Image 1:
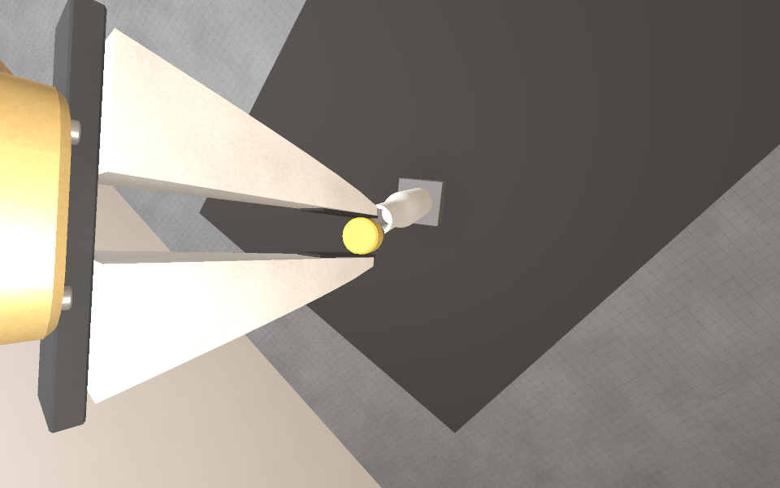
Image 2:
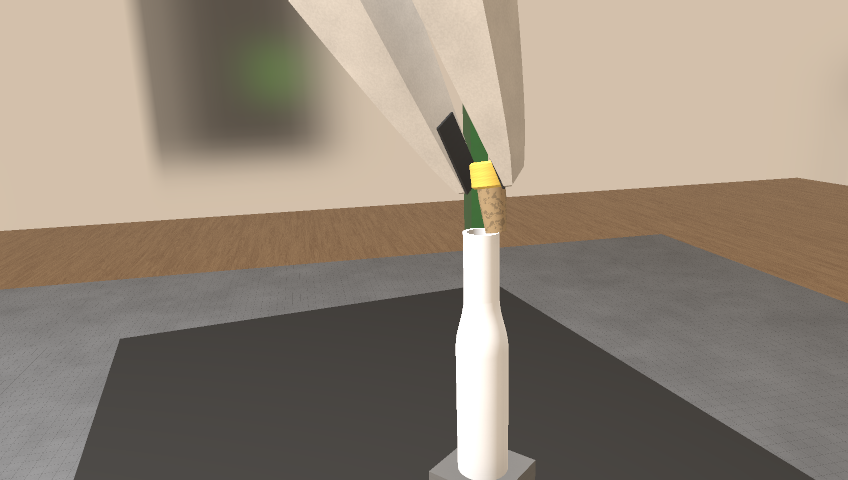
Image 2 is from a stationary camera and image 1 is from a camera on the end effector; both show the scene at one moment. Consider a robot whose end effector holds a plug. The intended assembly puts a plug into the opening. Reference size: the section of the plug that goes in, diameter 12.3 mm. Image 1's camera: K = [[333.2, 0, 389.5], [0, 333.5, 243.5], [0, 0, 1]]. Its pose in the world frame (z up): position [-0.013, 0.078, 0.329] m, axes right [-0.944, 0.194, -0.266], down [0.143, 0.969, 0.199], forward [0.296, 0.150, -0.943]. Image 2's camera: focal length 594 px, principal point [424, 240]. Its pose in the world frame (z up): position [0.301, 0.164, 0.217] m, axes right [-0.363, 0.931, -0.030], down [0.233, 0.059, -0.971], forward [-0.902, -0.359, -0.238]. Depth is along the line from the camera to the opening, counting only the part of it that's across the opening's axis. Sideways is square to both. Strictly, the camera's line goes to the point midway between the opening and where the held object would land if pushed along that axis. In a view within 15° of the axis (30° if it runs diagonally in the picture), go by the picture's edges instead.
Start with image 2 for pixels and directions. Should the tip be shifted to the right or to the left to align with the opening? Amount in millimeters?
7 mm left

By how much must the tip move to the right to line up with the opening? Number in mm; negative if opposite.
-7

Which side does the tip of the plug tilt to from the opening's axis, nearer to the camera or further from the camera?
Nearer

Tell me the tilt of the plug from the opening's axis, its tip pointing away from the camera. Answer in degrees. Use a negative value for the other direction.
-7

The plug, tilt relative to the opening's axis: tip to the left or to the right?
Right

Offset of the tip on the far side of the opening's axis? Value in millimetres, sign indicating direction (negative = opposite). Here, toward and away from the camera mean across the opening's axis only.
-4

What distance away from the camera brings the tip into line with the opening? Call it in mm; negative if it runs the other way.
+4
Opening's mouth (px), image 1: [377, 220]
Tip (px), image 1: [376, 234]
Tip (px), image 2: [496, 231]
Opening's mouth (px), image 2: [481, 231]
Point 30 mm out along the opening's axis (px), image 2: [480, 165]
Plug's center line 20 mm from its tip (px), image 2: [491, 187]
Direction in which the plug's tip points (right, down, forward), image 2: [0.12, 0.99, 0.11]
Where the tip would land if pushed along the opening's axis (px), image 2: [496, 233]
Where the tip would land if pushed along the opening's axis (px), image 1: [376, 234]

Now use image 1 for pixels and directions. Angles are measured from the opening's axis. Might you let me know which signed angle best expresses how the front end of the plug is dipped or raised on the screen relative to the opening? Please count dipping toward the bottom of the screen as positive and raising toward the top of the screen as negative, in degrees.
+6°
